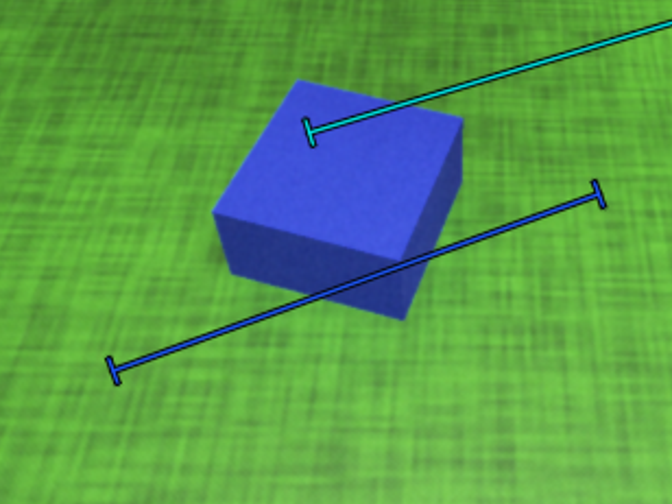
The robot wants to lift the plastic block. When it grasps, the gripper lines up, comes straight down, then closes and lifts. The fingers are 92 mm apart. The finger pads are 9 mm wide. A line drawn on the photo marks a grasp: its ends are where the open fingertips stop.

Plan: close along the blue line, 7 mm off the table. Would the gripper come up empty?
Yes
